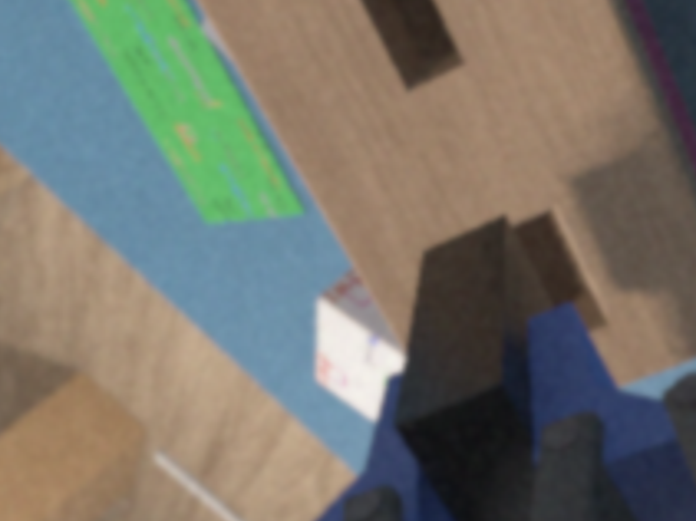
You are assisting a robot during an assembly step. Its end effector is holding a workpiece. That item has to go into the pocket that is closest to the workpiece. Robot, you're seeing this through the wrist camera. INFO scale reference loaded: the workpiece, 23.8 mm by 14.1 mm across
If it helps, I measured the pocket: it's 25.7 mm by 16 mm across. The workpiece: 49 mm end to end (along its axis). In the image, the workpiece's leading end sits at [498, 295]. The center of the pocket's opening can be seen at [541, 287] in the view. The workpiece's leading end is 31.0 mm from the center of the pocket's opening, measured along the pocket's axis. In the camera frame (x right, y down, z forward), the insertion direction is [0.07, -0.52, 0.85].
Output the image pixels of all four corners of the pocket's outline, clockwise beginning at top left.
[472, 244], [552, 210], [608, 327], [532, 357]
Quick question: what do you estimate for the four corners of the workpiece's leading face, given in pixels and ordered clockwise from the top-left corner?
[422, 249], [505, 212], [570, 338], [491, 370]
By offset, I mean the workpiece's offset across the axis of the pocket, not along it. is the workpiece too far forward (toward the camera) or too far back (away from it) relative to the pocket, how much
too far forward, 12.6 mm
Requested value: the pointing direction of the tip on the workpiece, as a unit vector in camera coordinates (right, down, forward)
[0.02, -0.53, 0.85]
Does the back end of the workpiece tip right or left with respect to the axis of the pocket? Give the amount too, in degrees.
right, 3°
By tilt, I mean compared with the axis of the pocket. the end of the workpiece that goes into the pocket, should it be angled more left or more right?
right
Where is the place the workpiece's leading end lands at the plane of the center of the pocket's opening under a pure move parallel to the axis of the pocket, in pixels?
[509, 219]
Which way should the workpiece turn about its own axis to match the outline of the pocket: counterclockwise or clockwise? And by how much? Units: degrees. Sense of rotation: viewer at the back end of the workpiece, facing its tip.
0°
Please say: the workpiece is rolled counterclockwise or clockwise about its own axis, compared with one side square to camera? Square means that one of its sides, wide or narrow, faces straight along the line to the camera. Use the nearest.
counterclockwise
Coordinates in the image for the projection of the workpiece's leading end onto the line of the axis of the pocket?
[535, 369]
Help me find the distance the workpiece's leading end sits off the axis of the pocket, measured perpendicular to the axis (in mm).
14.5 mm
